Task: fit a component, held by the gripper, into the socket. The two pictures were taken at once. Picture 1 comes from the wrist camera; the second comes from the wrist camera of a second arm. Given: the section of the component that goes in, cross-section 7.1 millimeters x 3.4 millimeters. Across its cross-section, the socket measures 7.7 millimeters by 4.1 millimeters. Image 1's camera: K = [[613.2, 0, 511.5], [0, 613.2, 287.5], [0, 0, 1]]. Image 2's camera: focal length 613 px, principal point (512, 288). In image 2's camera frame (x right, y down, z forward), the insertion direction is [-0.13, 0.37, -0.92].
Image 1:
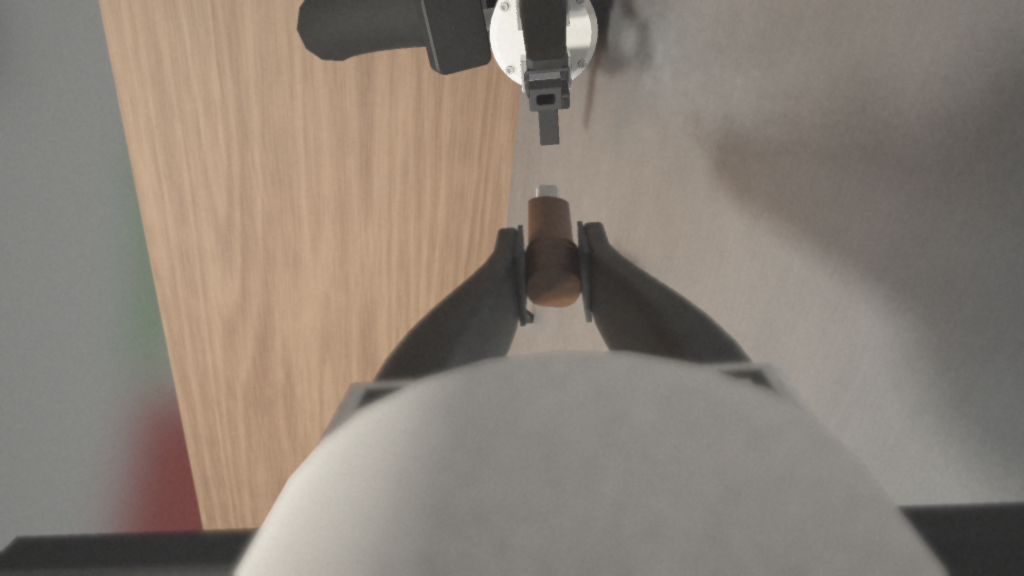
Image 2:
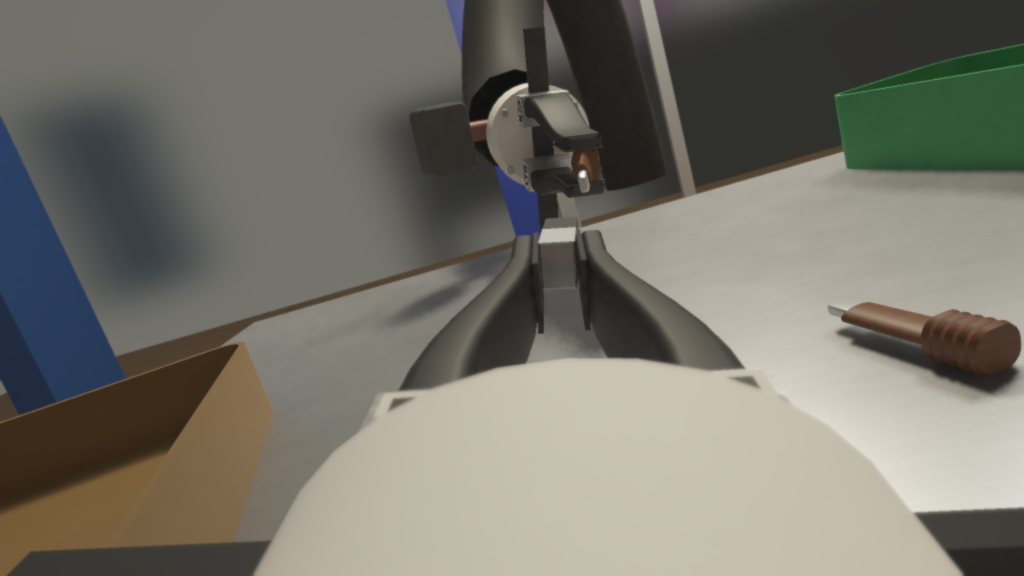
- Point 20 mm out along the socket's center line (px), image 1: (547, 119)
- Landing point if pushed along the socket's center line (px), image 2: (577, 232)
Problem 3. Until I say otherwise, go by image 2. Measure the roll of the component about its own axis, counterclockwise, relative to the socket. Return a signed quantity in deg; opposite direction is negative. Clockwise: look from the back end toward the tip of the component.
-8.6
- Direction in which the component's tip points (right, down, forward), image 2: [-0.13, 0.37, -0.92]
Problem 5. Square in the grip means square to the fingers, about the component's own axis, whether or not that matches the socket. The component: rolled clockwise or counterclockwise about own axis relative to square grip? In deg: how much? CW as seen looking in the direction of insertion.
Clockwise, 8.6°
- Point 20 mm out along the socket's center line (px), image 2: (566, 220)
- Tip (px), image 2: (583, 184)
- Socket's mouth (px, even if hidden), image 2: (563, 238)
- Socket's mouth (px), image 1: (546, 99)
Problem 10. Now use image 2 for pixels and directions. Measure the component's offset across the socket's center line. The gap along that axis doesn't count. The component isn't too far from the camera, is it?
No, it isn't.
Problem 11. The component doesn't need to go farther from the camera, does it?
Yes, it does.
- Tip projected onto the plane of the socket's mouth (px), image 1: (543, 110)
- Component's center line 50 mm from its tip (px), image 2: (586, 161)
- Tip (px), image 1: (547, 188)
